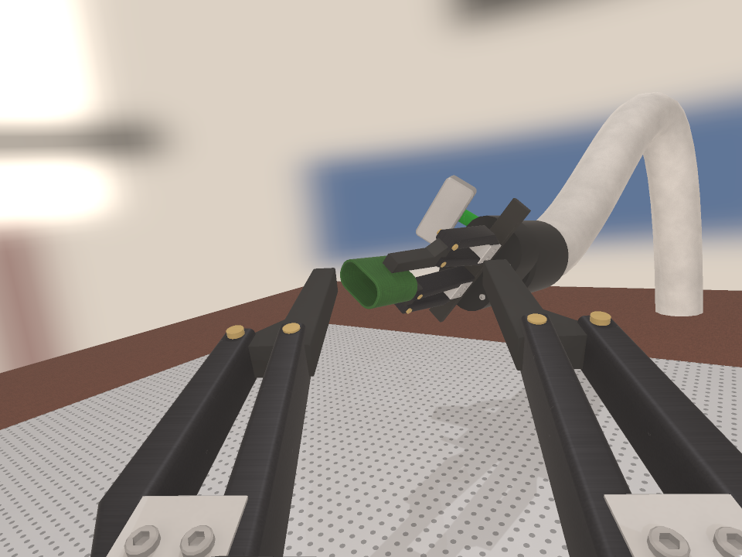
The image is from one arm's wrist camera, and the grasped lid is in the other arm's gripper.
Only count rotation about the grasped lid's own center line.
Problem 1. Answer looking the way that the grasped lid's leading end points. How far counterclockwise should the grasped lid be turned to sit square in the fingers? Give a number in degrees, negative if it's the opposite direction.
7
